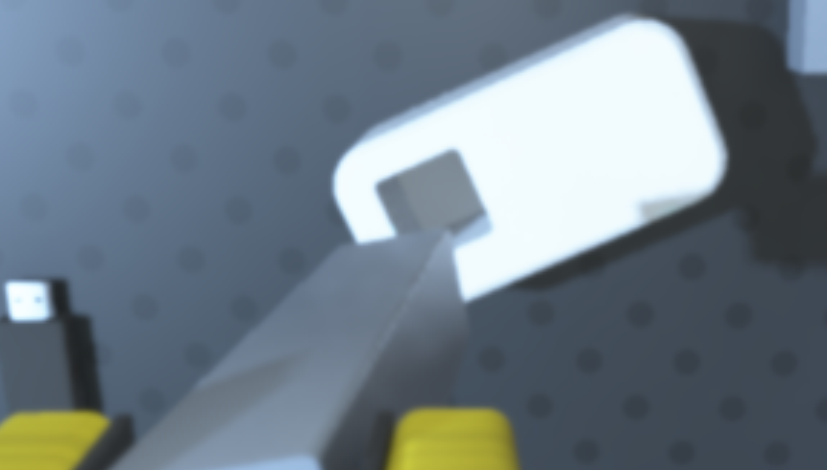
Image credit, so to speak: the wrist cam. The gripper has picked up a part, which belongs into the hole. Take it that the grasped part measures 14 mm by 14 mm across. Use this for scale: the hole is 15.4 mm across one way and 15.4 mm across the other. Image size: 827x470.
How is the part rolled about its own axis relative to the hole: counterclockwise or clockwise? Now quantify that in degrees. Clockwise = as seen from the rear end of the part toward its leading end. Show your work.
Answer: Across its leading end, its midline runs from (349, 301) to (460, 282)
Matched to the hole, that would run from (353, 313) to (456, 269)
So it's rolled about 14° clockwise
So: Clockwise, 14°

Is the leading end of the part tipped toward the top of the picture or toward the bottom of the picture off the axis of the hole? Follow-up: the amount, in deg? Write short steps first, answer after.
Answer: Leading end at (404, 291)
50 mm back along its center line: (331, 411)
If it were straight, that would be at (349, 439)
The difference has a component of 28.2 px toward the top of the picture
At about 10.99 px/mm, that's 28.2 / 10.99 = 2.6 mm
Its rear end leans asin(2.6 / 50) = 3° that way, so its leading end points toward the bottom of the picture
So: Down, 3°

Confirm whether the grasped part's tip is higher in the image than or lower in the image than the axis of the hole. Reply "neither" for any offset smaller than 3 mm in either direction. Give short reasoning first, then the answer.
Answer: Leading end at (404, 291), hole at (434, 208)
Gap along the axis ≈ 52.5 mm
Pushed straight in, it lands at (435, 209)
Its miss has a component of 1.8 px toward the bottom of the picture
Scale that way ≈ 6.1 px/mm
Offset = 1.8 / 6.1 = 0.3 mm
So: neither

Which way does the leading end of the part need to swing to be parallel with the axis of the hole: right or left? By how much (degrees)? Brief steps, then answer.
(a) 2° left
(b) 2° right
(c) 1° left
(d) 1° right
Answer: Leading end at (404, 291)
50 mm back along its center line: (331, 411)
If it were straight, that would be at (349, 439)
The difference has a component of 16.4 px left
At about 11.73 px/mm, that's 16.4 / 11.73 = 1.4 mm
Its rear end leans asin(1.4 / 50) = 2° that way, so its leading end points right
So: a

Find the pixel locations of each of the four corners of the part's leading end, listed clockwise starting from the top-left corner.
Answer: (337, 245), (449, 226), (471, 336), (361, 355)

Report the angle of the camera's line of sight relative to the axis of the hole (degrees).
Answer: 12°

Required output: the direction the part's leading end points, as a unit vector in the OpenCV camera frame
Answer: [0.02, -0.26, 0.96]
